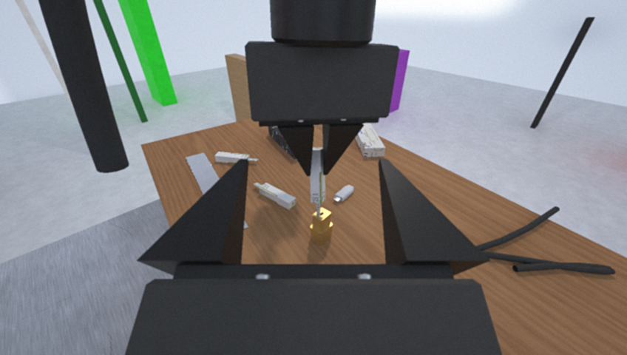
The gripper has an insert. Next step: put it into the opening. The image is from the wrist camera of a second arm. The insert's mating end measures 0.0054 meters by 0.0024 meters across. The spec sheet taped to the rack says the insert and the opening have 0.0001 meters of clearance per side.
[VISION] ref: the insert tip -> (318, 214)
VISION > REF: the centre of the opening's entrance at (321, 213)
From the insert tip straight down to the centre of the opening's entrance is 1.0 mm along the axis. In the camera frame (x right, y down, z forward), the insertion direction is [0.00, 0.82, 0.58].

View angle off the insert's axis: 65°
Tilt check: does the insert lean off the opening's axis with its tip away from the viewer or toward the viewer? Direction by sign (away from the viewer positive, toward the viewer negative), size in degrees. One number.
-18
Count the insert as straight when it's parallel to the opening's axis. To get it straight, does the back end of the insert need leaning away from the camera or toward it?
Toward the camera
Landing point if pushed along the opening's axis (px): (318, 215)
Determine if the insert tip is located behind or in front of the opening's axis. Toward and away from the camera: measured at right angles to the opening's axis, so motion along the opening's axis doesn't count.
In front
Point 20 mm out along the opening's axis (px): (322, 198)
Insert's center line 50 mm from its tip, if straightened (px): (319, 172)
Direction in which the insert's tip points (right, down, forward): [0.03, 0.96, 0.29]
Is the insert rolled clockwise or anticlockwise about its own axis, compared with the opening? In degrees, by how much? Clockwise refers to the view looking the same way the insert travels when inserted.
Can't tell exactly from this view: somewhere between 32° clockwise and 30° anticlockwise. I'd look again from closer, or from another side.
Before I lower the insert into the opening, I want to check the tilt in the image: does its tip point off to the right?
Yes
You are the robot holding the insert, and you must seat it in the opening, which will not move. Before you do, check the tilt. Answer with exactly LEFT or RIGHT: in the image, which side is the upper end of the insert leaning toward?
LEFT
